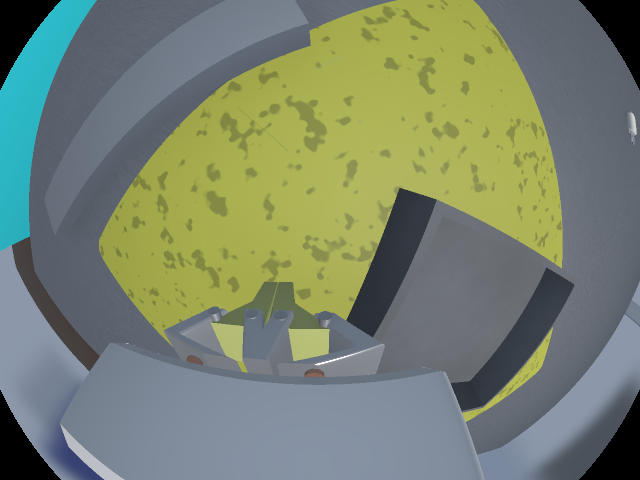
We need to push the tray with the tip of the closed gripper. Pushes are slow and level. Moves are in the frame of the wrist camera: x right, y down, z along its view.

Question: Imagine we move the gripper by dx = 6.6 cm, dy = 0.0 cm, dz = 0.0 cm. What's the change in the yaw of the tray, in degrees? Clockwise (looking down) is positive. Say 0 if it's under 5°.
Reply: 10

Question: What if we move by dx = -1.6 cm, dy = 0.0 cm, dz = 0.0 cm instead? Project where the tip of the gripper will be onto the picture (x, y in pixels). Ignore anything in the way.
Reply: [248, 300]

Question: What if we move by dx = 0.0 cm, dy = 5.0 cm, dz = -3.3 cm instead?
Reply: [276, 430]
